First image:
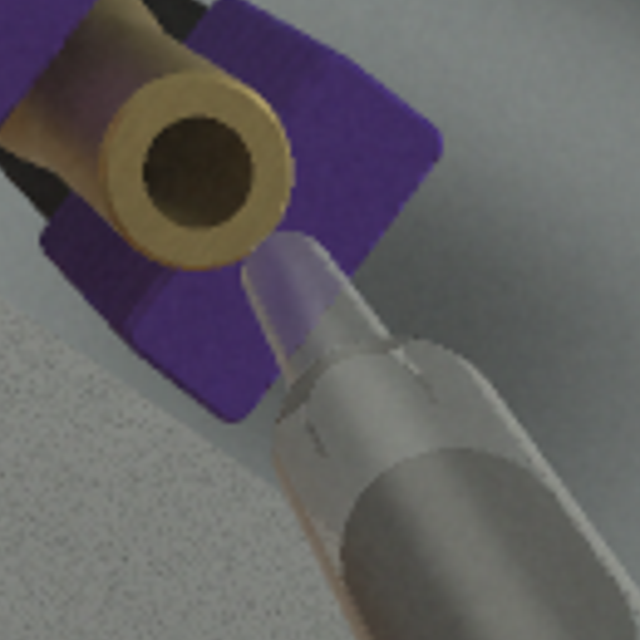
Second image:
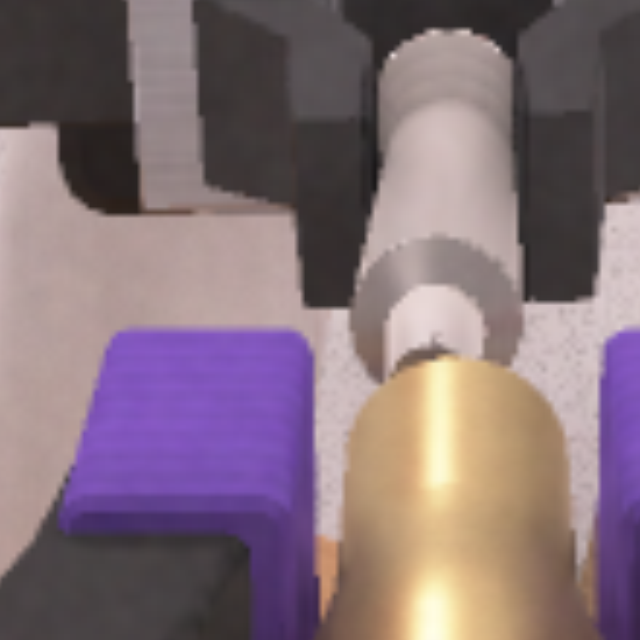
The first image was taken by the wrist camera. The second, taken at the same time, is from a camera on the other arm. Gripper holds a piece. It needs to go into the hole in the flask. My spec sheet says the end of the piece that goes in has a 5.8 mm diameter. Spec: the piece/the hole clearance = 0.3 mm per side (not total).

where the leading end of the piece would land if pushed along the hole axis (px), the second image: x=429, y=480
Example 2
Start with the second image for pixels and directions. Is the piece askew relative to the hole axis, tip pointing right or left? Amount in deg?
1 degree left
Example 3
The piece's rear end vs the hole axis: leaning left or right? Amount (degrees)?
1 degree right
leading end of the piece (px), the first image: x=287, y=274
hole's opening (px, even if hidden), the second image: x=457, y=457
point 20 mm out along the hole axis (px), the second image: x=457, y=312
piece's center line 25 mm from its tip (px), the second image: x=438, y=296
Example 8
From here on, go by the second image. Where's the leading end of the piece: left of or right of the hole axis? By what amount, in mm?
1.4 mm left
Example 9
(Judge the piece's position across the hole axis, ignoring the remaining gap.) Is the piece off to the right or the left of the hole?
It's off to the left.
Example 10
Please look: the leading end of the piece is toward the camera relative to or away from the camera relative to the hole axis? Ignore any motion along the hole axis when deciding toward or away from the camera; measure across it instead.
away
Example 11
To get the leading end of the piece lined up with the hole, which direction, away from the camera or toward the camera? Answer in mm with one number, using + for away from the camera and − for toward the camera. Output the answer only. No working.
-1.3
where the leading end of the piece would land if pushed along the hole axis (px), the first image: x=204, y=205
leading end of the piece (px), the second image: x=430, y=387
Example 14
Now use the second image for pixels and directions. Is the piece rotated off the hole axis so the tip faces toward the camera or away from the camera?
toward
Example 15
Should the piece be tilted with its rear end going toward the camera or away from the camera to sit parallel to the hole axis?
toward
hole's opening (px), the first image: x=198, y=172
